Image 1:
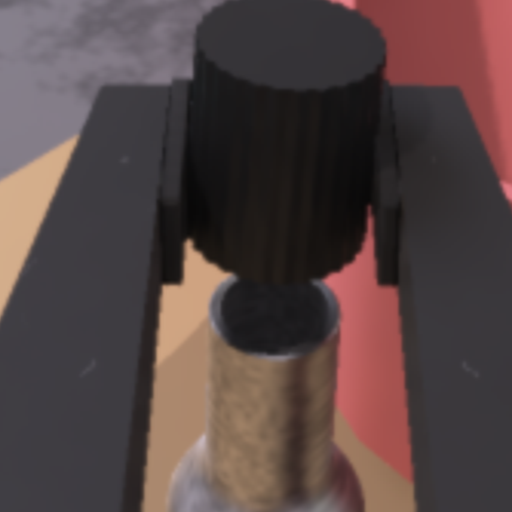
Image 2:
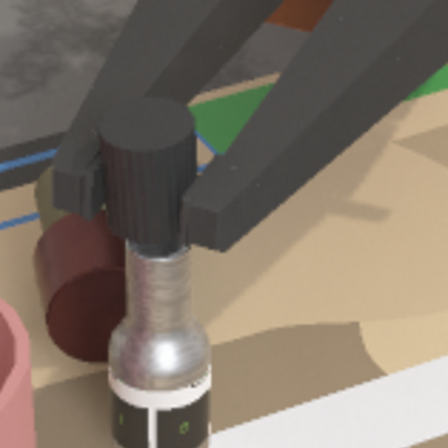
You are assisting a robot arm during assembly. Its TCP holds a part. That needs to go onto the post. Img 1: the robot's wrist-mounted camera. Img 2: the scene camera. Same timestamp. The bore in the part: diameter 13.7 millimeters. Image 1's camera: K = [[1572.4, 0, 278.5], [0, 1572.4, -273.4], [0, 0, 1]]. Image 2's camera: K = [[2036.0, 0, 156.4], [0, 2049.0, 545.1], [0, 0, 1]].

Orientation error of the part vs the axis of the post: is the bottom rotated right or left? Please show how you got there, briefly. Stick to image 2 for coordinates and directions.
Bottom at [153, 216]
20 mm back along its center line: [146, 124]
If it were straight, that would be at [152, 122]
The difference has a component of 5.9 px left
At about 5.54 px/mm, that's 5.9 / 5.54 = 1.1 mm
Its tail end leans asin(1.1 / 20) = 3° that way, so its bottom points right
Answer: Right
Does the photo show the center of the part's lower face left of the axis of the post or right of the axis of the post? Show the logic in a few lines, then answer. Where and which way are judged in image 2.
Bottom at [153, 216], post at [158, 240]
Gap along the axis ≈ 7.3 mm
Pushed straight on, it lands at [153, 249]
Its miss has a component of 5.1 px left
Scale that way ≈ 5.26 px/mm
Offset = 5.1 / 5.26 = 1.0 mm
Answer: Left
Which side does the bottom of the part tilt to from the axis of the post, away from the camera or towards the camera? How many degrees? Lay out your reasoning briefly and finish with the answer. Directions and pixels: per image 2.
If it were straight, the part would be seen about 56° from end-on
It's seen about 55° from end-on
Its tail end leans 56 - 55 = 1° towards the camera, so its bottom points away from the camera
Answer: Away, 1°
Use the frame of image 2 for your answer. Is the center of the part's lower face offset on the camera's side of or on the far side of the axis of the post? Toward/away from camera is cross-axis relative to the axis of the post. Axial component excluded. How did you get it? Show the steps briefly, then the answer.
Image 2: bottom at [153, 216], post at [158, 240]
Image 1: bottom at [274, 224], post at [274, 308]
Let g be the gap along the axis, d the offset away from image 2's camera, and s the offset to the right in image 2
s ≈ -1.0 mm
In image 2 it looks 4.3 mm out along the axis: 0.83 g + 0.56 d = 4.3
In image 1 it looks 7.5 mm out along the axis: 0.74 g - 0.61 d - 0.28 s = 7.5
Solving: g = 7.2 mm, d = -3.1 mm
Answer: Camera's side
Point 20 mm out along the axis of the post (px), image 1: [283, 133]
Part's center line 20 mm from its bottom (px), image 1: [291, 40]
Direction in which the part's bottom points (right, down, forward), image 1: [-0.08, 0.94, 0.32]
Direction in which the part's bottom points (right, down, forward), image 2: [0.06, 0.71, 0.70]
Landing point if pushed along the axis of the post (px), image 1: [272, 285]
